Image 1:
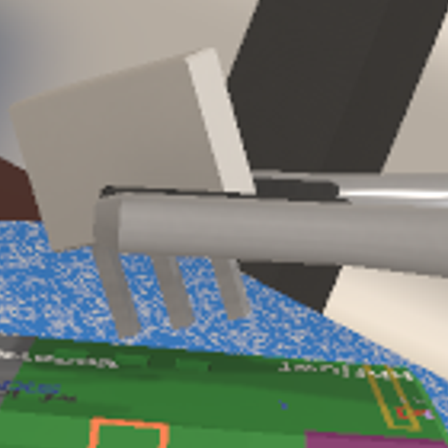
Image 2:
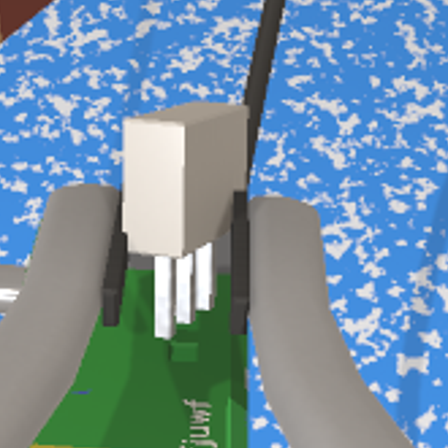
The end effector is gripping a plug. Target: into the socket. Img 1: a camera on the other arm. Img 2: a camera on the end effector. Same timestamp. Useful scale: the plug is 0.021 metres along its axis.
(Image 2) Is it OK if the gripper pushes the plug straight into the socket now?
Not yet. Tilt the plug's rear end 21° toward the camera, pivoting on its tip. Twist it 21° counterclockwise, as seen from its rear end. Shift the plug 4.0 mm away from the camera. Then slide it straight in.
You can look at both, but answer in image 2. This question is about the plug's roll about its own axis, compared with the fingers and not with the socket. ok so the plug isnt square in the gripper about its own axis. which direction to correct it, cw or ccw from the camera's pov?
ccw
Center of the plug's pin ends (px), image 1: (184, 325)
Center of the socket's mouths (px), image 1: (132, 359)
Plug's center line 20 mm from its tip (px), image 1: (114, 92)
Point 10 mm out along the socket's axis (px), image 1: (141, 241)
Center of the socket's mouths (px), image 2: (185, 320)
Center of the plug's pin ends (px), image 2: (186, 320)
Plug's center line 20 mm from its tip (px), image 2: (189, 125)
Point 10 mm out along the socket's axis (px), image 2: (188, 243)
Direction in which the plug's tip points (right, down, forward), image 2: [-0.03, 1.00, 0.04]
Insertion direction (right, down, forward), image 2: [-0.07, 0.92, 0.39]
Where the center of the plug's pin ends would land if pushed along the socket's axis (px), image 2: (185, 345)
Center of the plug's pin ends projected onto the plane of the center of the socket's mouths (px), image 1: (181, 363)
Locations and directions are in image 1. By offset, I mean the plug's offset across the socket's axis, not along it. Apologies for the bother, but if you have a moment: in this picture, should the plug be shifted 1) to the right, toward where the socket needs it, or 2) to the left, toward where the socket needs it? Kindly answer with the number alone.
2
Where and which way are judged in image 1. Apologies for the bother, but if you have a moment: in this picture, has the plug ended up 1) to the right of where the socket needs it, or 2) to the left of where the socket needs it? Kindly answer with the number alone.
1
